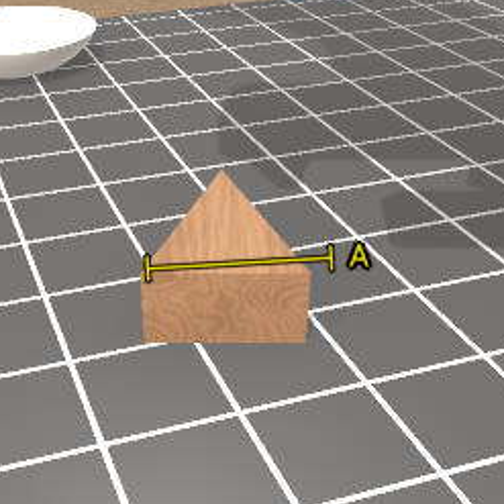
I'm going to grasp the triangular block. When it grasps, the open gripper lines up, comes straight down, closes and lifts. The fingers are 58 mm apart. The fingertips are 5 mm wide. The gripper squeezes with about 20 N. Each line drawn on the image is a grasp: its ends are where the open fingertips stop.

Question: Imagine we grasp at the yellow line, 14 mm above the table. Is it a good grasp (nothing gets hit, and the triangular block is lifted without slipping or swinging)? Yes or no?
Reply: Yes
